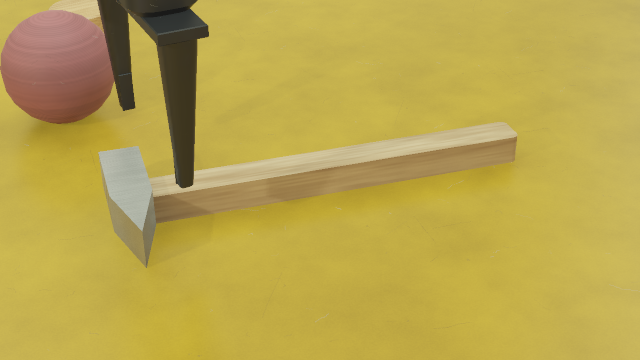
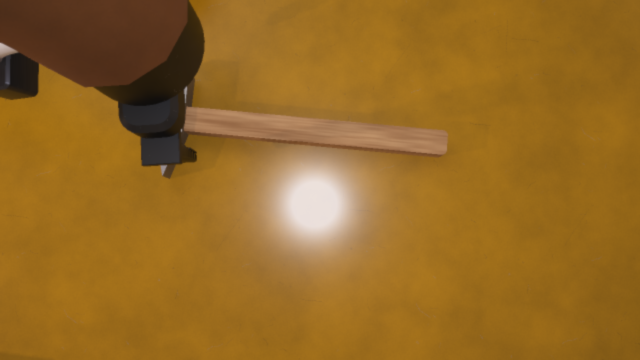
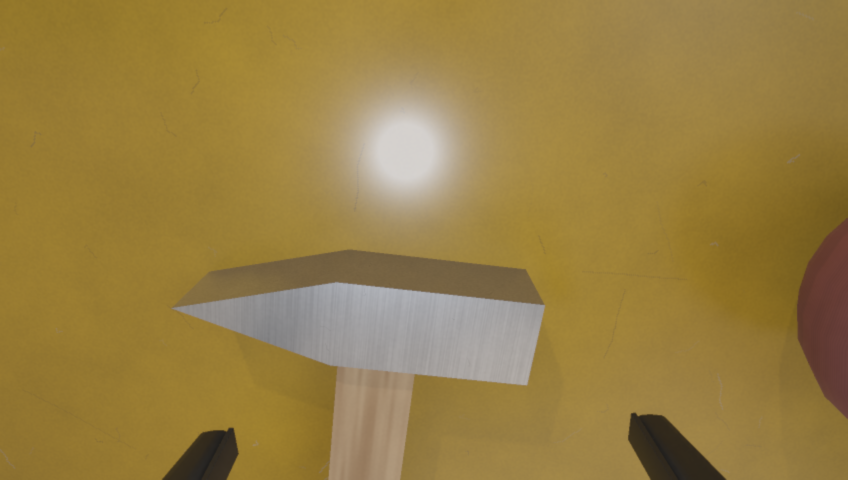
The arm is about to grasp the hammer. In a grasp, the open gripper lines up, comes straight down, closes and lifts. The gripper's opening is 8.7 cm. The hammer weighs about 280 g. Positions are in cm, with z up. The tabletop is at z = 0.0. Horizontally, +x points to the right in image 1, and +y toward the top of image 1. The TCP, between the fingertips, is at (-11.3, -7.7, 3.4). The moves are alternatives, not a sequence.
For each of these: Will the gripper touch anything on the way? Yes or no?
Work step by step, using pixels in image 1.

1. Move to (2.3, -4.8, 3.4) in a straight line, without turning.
Path of the gripper's tip: (154, 143) to (408, 116)
Height above the table: 3.4 cm to 3.4 cm
Nothing is in the way.
Answer: No

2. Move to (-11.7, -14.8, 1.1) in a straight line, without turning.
Path of the gripper's tip: (154, 143) to (129, 258)
Height above the table: 3.4 cm to 1.1 cm
After 4.0 cm, a finger hits the hammer at (109, 164).
Answer: Yes

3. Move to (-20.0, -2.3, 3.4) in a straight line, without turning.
Path of the gripper's tip: (154, 143) to (16, 98)
Height above the table: 3.4 cm to 3.4 cm
After 4.0 cm, a finger hits the ball at (75, 85).
Answer: Yes
